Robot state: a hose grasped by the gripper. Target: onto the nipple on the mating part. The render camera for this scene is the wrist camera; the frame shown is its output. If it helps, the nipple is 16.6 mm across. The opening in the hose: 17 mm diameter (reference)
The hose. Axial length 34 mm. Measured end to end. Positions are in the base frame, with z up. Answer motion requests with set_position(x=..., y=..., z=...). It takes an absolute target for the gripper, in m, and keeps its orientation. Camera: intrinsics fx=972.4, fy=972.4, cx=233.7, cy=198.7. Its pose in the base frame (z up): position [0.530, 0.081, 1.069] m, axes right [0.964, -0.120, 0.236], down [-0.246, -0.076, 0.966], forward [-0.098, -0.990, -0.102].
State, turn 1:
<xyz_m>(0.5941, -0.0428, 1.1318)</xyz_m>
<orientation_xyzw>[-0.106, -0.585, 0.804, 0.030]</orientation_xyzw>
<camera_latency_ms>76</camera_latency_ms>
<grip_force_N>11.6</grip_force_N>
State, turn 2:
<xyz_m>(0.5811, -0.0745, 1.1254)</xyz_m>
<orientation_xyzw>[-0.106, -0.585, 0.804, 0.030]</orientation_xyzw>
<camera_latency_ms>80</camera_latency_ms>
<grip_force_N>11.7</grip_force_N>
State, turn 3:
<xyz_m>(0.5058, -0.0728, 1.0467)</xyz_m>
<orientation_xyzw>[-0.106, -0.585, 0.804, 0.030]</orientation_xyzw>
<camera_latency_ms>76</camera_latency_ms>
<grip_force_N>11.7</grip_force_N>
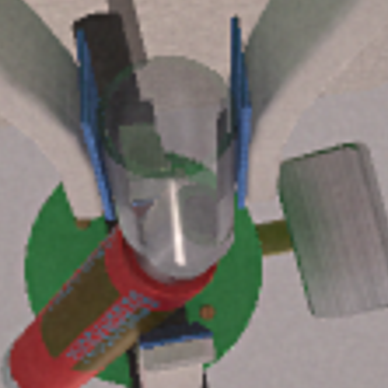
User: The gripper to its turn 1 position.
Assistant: set_position(x=0.5941, y=-0.0428, z=1.1318)

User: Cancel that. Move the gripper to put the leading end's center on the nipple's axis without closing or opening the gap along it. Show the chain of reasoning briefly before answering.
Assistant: Now at (0.5058, -0.0728, 1.0467)
Move by (0.0083, -0.0066, -0.0015)
x: 0.5058 + 0.0083 = 0.5141
y: -0.0728 - 0.0066 = -0.0794
z: 1.0467 - 0.0015 = 1.0452
Answer: set_position(x=0.5141, y=-0.0794, z=1.0452)
